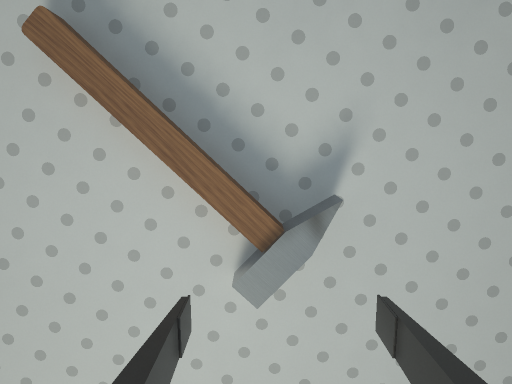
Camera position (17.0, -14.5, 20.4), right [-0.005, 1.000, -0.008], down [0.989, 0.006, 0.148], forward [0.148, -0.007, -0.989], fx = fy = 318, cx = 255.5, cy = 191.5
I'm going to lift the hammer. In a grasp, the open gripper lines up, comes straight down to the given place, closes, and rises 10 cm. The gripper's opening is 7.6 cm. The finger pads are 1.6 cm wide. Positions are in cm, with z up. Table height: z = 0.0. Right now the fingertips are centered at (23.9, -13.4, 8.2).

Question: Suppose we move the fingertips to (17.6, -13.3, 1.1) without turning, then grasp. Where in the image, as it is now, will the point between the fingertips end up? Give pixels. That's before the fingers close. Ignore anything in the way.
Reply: (278, 154)

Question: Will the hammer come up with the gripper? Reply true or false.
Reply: false

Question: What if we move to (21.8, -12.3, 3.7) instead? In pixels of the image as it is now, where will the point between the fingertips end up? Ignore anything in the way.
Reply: (298, 233)

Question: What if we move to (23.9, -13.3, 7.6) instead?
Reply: (285, 305)

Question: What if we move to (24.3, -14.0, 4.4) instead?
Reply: (267, 282)

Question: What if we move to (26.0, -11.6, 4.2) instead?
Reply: (310, 310)

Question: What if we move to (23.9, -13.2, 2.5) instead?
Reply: (279, 261)

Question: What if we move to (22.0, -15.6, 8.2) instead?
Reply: (230, 269)

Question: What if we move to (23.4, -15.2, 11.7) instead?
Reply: (235, 358)

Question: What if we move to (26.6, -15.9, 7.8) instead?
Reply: (225, 364)
